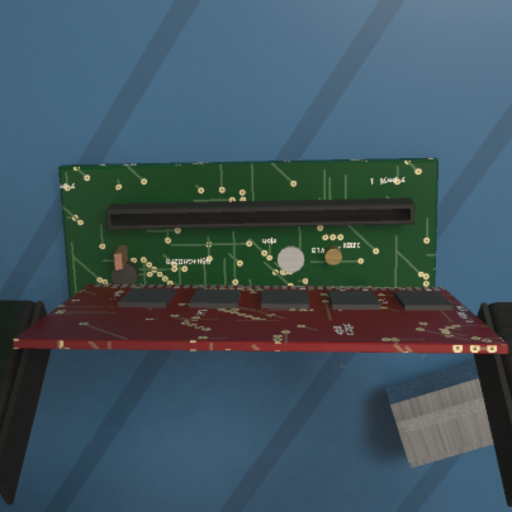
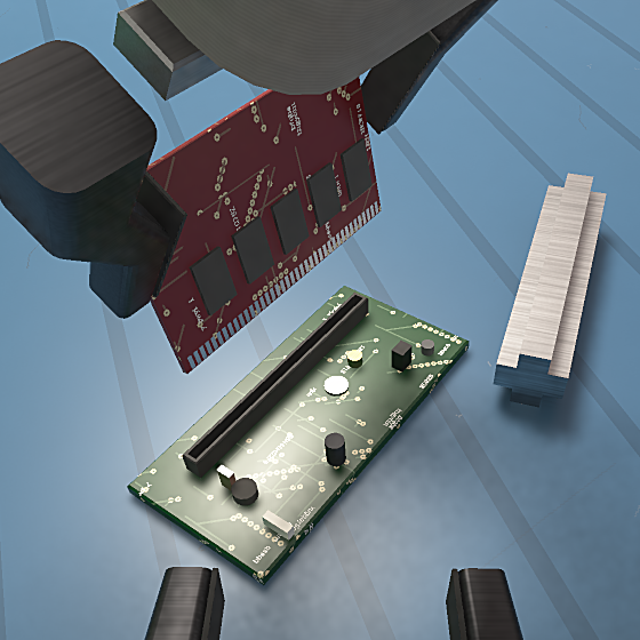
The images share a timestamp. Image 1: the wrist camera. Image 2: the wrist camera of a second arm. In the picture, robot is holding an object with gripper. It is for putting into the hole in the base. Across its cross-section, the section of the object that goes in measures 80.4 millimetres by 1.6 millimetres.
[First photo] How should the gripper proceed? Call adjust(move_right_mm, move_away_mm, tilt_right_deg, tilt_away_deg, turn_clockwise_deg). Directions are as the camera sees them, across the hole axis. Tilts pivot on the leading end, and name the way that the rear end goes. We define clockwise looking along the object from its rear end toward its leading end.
adjust(-2.5, -6.8, 1, 10, -2)

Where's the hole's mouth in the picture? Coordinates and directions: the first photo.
(260, 217)

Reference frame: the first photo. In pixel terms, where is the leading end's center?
(265, 288)

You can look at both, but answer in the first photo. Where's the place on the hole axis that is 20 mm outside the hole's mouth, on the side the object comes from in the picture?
(258, 239)

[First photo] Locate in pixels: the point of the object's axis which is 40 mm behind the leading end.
(261, 334)

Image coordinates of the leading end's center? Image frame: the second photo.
(291, 284)

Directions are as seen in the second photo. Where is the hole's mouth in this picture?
(282, 369)

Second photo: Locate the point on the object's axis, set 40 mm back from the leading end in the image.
(250, 140)

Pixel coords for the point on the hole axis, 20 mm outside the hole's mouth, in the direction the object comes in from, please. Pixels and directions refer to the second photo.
(274, 321)

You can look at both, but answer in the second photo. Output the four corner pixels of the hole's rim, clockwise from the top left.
(187, 453), (354, 294), (362, 298), (196, 458)

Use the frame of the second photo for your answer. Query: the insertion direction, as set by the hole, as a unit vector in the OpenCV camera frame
[0.05, 0.62, 0.79]

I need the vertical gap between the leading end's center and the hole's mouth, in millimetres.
35.7 mm

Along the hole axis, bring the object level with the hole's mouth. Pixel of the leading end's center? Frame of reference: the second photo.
(303, 374)

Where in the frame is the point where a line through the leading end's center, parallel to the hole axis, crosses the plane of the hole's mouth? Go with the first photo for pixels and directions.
(267, 241)

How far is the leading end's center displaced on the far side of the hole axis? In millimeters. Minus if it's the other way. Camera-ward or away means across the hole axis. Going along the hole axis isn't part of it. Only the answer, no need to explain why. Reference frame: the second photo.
-3.6

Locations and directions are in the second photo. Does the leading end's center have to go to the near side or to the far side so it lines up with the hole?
Far side
